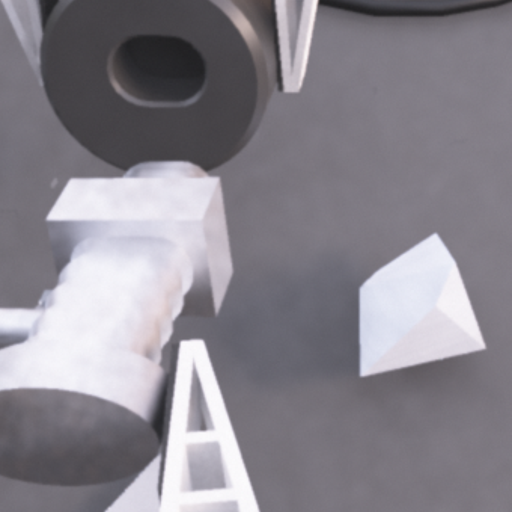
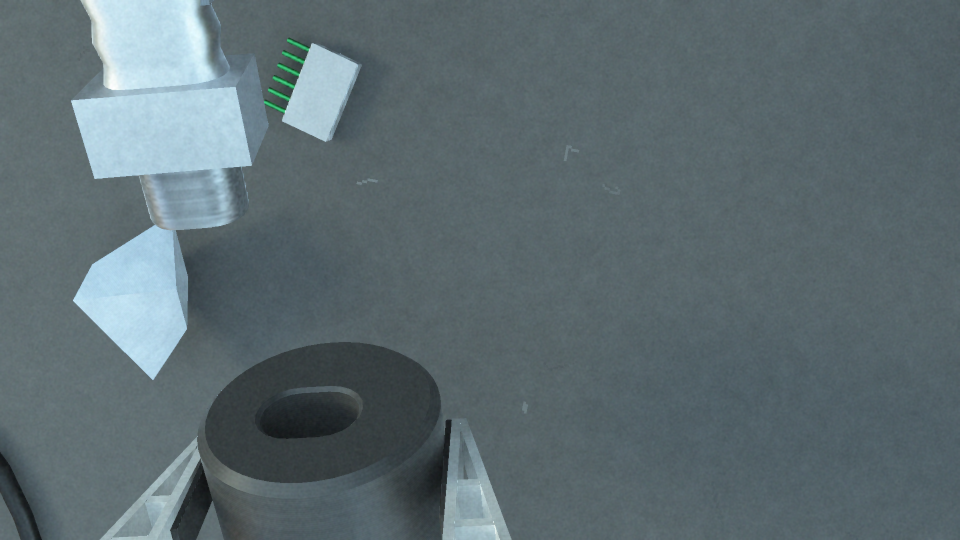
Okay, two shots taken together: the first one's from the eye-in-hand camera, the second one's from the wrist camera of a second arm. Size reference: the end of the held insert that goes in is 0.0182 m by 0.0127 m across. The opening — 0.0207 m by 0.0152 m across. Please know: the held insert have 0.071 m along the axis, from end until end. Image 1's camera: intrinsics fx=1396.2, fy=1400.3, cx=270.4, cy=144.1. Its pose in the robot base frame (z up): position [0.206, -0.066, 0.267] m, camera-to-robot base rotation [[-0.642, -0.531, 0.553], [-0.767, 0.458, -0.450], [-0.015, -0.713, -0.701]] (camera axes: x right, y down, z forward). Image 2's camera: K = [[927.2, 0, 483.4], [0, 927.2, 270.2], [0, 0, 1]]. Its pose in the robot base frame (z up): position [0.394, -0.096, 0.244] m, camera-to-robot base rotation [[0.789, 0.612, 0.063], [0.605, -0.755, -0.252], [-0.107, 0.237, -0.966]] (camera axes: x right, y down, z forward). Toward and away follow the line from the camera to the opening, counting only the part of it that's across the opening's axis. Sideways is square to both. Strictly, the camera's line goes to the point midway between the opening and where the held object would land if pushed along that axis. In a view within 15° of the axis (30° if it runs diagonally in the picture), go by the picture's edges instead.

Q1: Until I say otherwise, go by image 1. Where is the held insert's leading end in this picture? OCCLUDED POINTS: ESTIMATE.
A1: (169, 190)

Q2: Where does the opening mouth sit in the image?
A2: (157, 71)

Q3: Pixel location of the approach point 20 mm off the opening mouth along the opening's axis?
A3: (133, 113)

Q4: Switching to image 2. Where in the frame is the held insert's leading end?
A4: (201, 214)

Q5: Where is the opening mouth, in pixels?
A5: (309, 411)

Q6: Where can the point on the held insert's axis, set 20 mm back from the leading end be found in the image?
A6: (176, 112)

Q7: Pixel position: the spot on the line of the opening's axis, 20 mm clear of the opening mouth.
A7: (292, 331)

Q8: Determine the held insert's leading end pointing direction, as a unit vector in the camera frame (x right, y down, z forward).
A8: [0.07, 0.87, 0.49]

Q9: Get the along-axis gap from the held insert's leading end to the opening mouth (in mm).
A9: 45.2

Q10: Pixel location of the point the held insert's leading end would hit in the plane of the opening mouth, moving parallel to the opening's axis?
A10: (248, 406)

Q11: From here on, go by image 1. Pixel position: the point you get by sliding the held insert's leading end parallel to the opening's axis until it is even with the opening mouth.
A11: (219, 85)

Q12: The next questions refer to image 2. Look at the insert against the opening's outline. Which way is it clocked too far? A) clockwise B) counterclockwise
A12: B

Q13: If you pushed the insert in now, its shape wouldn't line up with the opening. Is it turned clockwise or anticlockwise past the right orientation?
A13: It's turned anticlockwise past it.

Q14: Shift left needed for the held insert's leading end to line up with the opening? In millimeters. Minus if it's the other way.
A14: -11.8

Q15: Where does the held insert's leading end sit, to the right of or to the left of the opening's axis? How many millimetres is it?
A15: 11.8 mm left

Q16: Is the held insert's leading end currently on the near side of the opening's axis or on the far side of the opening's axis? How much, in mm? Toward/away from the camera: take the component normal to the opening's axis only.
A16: 6.9 mm to the far side

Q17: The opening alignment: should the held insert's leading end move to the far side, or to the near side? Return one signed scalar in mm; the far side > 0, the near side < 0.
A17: -6.9

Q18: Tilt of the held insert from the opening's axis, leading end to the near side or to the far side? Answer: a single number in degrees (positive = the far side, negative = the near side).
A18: 0.0

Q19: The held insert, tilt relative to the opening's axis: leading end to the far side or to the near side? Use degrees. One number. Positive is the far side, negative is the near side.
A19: 0.0

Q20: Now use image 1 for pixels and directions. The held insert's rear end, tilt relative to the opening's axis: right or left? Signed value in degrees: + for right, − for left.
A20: 0.0
